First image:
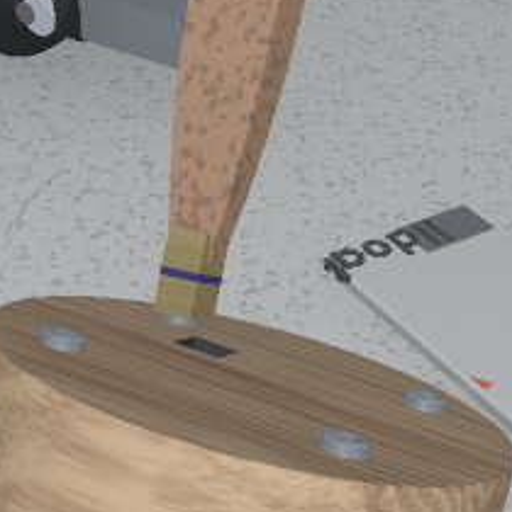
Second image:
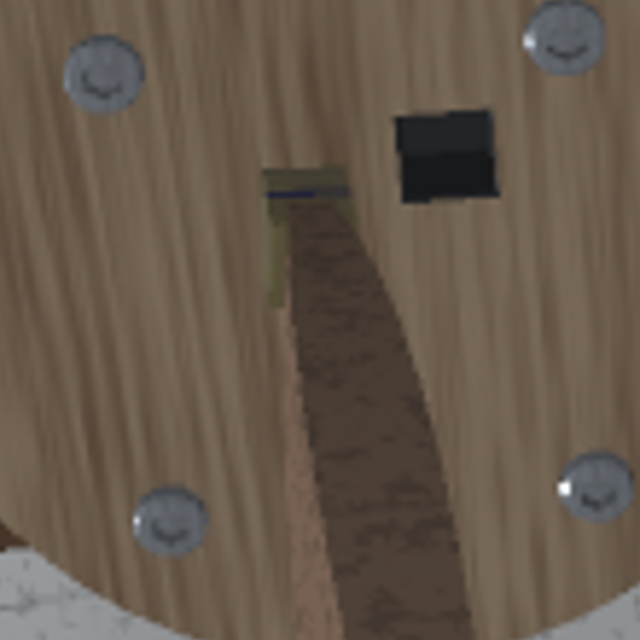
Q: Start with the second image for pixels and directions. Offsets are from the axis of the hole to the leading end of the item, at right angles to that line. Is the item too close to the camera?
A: No.

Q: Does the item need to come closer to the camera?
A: Yes.

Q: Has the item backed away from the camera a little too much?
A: Yes

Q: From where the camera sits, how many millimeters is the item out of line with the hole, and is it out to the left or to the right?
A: 8 mm, to the left

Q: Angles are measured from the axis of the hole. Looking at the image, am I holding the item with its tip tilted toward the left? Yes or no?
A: Yes

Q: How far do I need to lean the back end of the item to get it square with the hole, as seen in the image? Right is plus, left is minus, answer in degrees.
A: -6°

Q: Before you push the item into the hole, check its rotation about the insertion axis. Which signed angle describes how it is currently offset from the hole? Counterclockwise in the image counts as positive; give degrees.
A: -7°

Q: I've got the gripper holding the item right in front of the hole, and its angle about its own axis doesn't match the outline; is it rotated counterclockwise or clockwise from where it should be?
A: It's rotated 7° clockwise from where it should be.

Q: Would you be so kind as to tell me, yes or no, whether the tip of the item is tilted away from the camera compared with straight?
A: Yes
